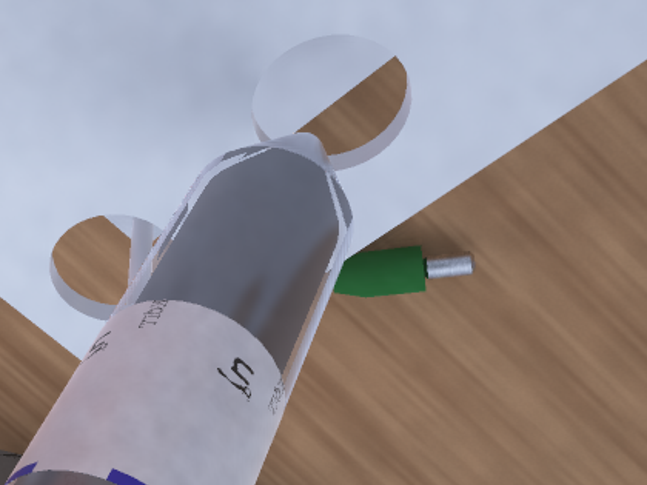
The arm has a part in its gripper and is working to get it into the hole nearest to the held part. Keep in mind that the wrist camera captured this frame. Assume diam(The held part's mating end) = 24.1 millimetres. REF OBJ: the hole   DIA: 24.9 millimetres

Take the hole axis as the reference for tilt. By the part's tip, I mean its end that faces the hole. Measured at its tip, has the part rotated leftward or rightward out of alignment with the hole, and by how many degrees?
Rightward, 17°

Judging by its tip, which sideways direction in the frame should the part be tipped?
Left

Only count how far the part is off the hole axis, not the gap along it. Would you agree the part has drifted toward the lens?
No
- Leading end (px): (304, 149)
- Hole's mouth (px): (330, 106)
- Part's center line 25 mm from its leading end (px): (262, 231)
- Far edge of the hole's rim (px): (340, 170)
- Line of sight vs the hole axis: 29 degrees
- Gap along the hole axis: 8.9 mm
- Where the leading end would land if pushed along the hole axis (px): (300, 121)
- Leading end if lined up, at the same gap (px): (335, 133)
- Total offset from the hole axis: 5.3 mm
